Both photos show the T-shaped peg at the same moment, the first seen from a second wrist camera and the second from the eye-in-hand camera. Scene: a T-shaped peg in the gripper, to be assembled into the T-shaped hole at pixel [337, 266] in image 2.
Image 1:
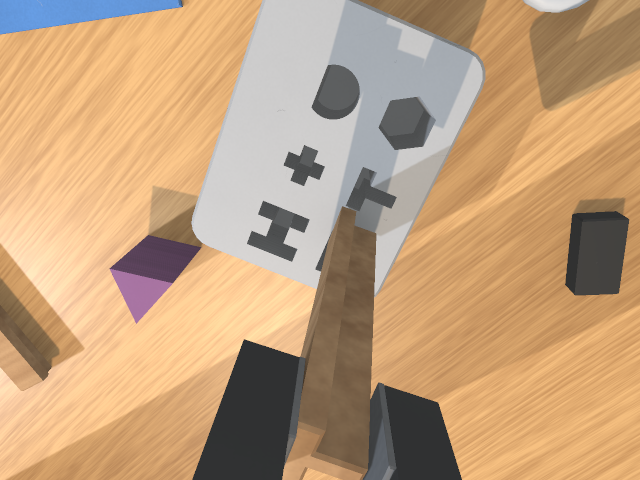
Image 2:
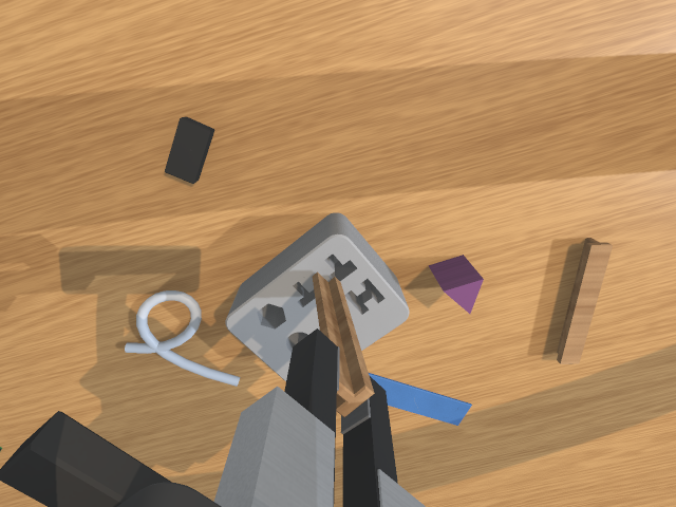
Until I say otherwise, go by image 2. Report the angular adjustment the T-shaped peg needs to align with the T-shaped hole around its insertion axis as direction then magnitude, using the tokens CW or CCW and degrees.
CW 3

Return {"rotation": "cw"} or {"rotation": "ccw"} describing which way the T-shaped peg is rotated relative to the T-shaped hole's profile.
{"rotation": "ccw"}

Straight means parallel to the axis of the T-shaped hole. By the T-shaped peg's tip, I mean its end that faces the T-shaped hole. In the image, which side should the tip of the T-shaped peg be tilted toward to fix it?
Right

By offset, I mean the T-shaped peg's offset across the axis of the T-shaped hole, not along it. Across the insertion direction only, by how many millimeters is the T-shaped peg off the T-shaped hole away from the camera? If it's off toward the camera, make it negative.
+7 mm

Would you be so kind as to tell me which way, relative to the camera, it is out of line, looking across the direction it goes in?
Away from the camera

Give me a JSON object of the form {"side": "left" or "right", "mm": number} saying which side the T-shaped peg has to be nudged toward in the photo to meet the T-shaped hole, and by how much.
{"side": "right", "mm": 8}

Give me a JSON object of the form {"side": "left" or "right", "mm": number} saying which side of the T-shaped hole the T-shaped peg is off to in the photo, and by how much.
{"side": "left", "mm": 8}

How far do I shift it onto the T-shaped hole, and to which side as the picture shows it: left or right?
8 mm to the right

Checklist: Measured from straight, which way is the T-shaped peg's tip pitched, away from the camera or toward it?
The tip is pitched 2° away from the camera.

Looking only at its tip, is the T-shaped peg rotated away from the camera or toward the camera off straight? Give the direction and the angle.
Away from the camera, 2°
